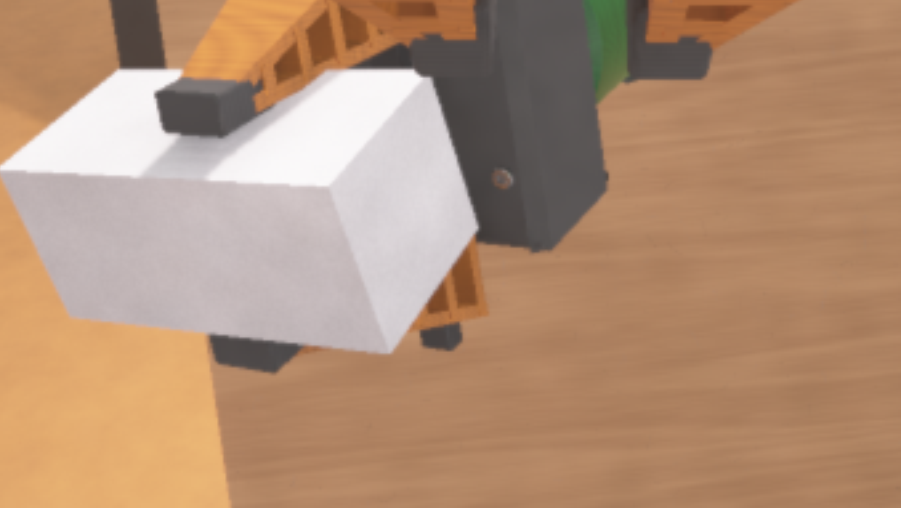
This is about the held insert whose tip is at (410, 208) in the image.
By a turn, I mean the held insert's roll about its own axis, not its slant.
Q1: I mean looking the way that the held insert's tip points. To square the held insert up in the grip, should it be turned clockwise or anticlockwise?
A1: Anticlockwise
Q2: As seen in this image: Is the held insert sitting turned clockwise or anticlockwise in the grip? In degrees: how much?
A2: 11° anticlockwise
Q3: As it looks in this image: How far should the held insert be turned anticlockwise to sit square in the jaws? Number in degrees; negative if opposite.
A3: -11
